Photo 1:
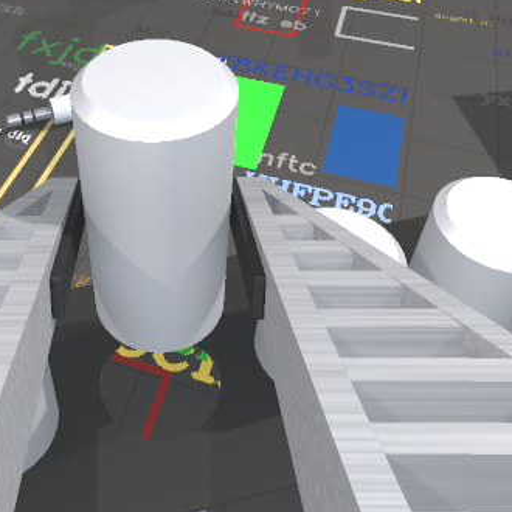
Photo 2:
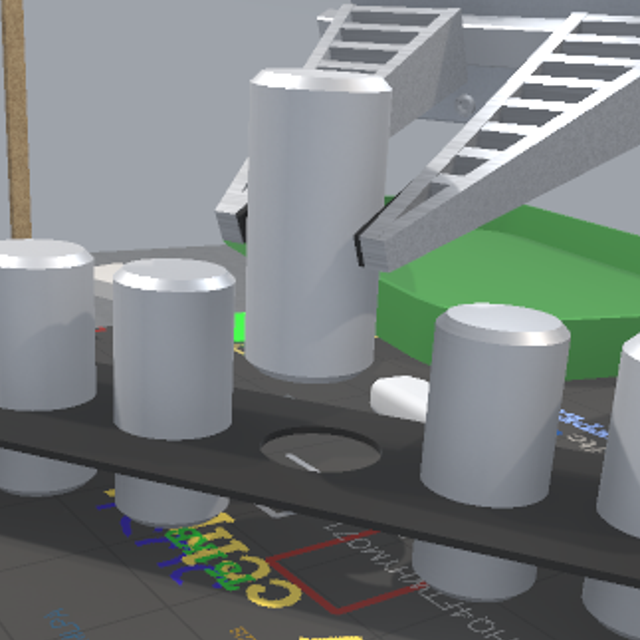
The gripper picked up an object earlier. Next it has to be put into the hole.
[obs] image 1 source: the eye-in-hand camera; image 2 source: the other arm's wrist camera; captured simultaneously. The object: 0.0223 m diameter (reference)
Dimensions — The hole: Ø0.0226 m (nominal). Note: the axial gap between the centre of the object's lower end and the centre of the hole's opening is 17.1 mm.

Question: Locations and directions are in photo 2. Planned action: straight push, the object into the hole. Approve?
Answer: No. Tilt the object's top 2° farther from the camera, pivoting on its leading end. Move the object 3.1 mm right and 4.5 mm farther from the camera. Then push it straight in.
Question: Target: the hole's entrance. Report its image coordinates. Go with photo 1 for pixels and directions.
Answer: [160, 380]
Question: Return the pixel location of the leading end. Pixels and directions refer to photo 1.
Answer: [159, 303]
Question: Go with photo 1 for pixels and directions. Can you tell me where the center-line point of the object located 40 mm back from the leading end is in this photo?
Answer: [154, 124]
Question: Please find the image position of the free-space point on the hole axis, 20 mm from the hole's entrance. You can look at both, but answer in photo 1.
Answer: [160, 320]
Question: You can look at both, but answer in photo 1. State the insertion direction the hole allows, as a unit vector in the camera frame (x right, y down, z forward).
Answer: [0.02, 0.73, 0.68]
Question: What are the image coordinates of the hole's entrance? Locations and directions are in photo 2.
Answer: [321, 447]
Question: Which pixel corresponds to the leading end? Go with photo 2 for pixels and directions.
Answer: [308, 364]
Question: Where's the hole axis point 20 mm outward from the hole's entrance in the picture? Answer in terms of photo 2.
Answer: [327, 342]
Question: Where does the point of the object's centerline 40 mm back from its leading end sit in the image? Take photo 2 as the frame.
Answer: [319, 126]
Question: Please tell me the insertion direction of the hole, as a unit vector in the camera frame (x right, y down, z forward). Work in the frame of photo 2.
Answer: [-0.07, 0.94, 0.33]
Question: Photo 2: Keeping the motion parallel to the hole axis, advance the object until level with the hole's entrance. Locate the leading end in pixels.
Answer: [303, 456]
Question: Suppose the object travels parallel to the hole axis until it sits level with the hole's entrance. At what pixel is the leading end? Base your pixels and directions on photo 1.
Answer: [159, 354]
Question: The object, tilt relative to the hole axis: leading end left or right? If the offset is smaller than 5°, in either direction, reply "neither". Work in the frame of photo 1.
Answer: neither
